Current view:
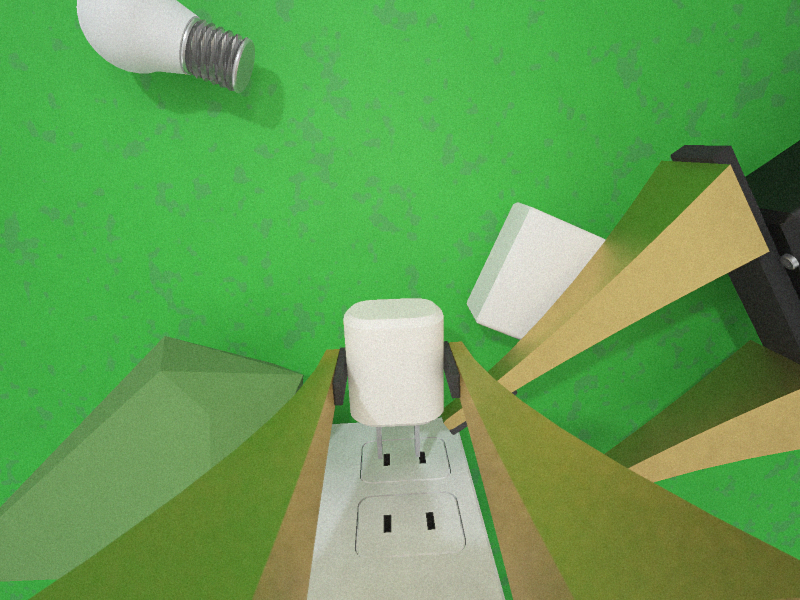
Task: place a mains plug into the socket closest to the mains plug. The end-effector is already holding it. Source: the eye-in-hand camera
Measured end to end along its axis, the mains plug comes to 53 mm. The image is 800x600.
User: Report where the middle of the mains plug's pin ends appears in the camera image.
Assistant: (398, 452)

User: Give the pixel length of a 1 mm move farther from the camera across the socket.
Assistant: 1.7

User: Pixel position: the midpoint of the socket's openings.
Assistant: (404, 458)

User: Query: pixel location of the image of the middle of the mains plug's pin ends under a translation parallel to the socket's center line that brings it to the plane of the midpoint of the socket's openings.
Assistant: (399, 468)

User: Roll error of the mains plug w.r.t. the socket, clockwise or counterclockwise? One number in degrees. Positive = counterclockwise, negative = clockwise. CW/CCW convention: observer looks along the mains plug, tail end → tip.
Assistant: -0.1

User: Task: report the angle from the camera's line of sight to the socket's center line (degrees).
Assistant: 54.8 degrees

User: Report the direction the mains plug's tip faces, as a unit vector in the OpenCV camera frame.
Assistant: [0.03, 0.94, 0.33]

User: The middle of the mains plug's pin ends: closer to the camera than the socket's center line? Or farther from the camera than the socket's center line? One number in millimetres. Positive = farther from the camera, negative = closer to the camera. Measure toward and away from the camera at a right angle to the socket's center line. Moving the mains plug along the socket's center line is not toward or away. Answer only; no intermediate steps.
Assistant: -5.4

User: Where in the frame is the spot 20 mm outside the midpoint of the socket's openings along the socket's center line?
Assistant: (401, 408)

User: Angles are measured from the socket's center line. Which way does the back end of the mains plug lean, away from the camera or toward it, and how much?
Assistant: Toward the camera, 2.2 degrees.

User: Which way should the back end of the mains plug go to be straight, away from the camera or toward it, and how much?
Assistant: Away from the camera, 2.2 degrees.

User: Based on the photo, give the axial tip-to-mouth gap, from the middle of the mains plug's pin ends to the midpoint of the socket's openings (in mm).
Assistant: 6.2 mm

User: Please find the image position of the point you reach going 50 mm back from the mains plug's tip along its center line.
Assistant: (393, 316)
